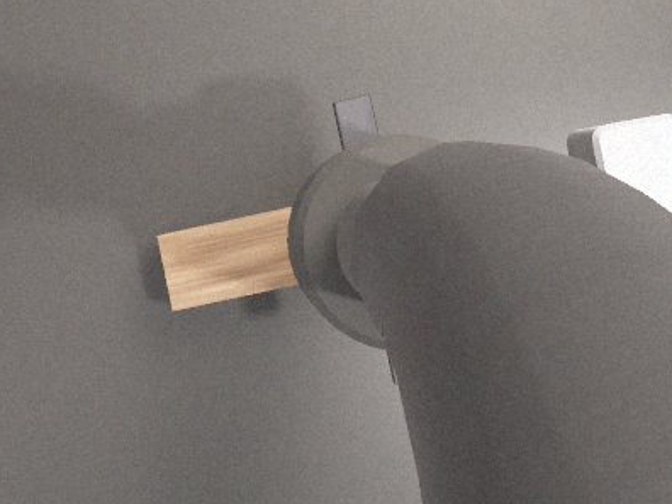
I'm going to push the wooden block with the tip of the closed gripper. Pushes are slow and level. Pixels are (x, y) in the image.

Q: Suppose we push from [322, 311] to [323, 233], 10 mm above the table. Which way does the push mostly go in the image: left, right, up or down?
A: up

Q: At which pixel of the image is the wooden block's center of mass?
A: [242, 255]

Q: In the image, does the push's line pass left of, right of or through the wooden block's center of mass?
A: Right of it

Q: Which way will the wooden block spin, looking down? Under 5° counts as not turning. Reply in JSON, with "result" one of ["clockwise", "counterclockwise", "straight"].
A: {"result": "counterclockwise"}
